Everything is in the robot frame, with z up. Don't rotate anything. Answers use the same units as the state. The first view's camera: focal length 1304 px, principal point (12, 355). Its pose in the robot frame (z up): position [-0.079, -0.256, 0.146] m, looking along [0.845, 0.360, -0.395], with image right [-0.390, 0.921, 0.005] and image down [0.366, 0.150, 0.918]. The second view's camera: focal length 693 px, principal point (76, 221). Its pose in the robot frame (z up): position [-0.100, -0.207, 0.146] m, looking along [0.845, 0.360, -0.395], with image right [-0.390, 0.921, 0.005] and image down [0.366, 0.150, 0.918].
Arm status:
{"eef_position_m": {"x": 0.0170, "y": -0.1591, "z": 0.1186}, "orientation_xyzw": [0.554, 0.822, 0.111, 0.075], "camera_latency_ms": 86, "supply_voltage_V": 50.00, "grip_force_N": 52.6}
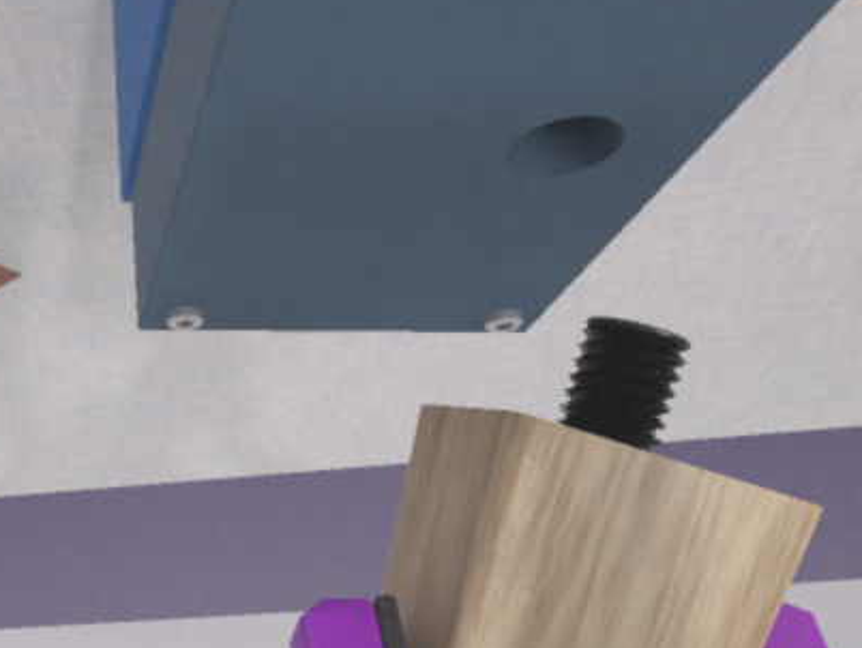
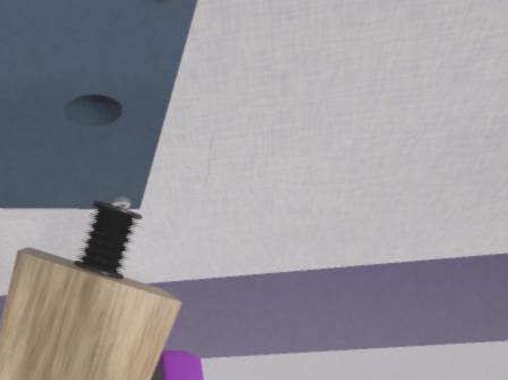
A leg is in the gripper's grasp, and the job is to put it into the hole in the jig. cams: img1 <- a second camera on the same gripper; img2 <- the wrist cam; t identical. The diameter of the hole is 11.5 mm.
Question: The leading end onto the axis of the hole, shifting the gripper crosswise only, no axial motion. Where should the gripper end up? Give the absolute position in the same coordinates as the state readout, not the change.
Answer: {"x": 0.0175, "y": -0.1636, "z": 0.1186}

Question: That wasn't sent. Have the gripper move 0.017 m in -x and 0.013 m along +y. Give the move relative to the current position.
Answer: {"x": -0.0170, "y": 0.0130, "z": 0.0000}
